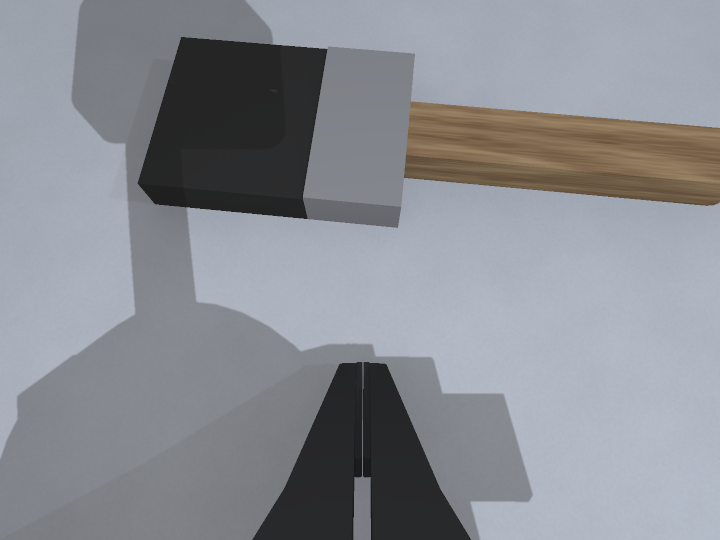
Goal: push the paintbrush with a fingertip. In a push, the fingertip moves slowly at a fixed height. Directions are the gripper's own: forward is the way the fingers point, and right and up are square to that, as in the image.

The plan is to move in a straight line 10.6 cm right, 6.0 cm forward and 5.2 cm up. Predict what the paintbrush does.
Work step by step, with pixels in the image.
The push goes from (362, 370) to (718, 106).
In the image, it goes mostly right.
The center of mass is at (388, 138).
The push's line passes below the center of mass.
Pushing right, below the center of mass, turns it counterclockwise.
Answer: It slides, and turns counterclockwise by about 15° (seen from above).

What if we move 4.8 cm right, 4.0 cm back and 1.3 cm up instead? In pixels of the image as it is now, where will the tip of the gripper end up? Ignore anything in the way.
(654, 472)

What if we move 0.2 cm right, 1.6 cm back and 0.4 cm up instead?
(371, 404)
